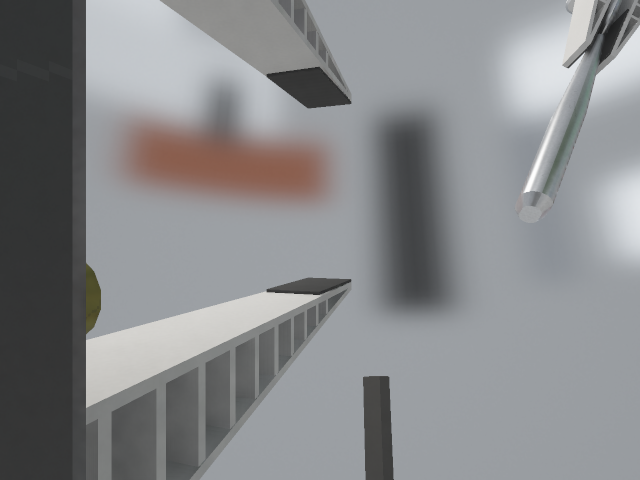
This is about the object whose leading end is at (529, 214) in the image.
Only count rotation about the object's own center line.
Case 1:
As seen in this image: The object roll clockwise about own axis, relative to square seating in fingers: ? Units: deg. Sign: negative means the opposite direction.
-15

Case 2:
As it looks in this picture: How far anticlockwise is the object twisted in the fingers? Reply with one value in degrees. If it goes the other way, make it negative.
+15
